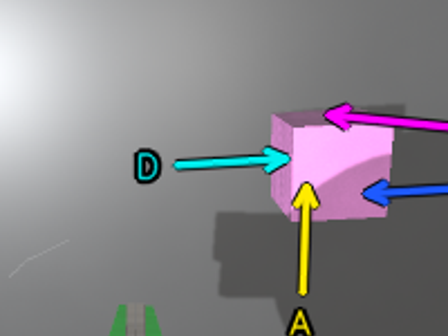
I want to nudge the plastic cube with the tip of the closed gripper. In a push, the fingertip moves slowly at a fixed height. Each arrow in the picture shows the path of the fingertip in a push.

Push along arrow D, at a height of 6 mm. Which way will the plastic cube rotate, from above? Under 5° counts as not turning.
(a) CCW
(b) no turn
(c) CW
b
